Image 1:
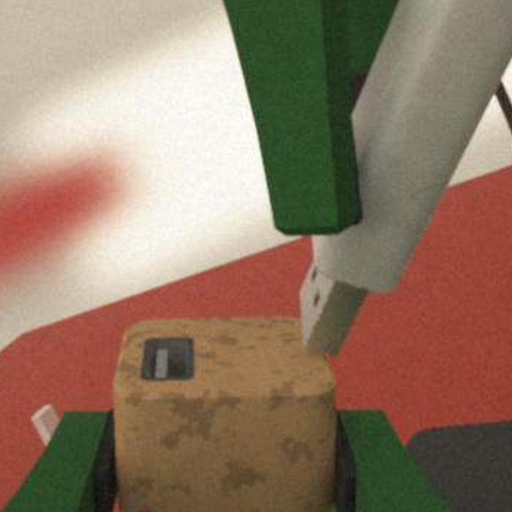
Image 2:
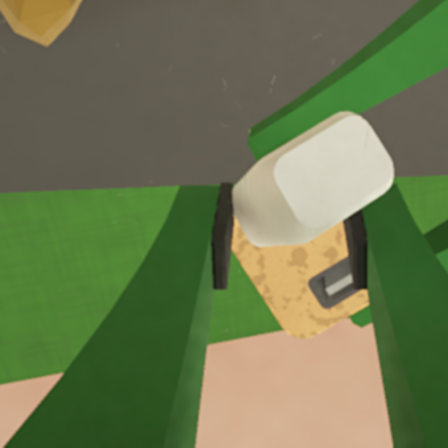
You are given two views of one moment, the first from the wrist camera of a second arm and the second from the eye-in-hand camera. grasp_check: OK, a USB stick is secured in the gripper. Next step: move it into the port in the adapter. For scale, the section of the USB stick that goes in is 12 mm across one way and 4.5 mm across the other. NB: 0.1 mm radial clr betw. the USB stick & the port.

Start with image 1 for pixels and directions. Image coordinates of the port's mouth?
(168, 357)
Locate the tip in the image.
(316, 324)
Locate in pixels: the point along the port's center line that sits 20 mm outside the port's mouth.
(164, 204)
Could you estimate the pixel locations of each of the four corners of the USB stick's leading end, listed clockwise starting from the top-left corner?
(299, 292), (329, 300), (336, 358), (302, 349)
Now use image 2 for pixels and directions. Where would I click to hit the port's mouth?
(347, 276)
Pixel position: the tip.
(270, 202)
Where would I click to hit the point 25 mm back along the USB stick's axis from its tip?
(292, 191)
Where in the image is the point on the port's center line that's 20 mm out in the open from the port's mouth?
(360, 341)
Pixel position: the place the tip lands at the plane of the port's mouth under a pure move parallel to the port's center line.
(270, 196)
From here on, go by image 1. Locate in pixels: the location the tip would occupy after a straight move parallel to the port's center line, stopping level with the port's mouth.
(316, 342)
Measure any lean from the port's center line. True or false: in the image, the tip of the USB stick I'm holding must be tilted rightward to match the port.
True
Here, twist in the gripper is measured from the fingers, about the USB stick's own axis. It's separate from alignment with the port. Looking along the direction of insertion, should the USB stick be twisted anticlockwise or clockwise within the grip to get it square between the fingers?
clockwise
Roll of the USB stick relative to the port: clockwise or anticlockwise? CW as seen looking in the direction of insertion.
Clockwise
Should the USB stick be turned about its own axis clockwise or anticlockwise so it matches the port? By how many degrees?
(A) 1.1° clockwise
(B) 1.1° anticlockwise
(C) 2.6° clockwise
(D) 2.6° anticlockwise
D
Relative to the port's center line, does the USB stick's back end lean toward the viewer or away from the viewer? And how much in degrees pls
19.7° toward
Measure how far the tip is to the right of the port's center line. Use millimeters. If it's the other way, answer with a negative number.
19.4
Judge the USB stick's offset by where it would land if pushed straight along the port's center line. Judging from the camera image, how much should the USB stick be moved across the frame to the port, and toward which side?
19.4 mm toward the left
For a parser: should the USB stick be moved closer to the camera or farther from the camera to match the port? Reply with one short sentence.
It should be moved closer to the camera.
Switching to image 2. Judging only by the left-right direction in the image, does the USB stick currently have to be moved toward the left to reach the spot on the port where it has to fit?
No
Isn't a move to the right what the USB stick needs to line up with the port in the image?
Yes
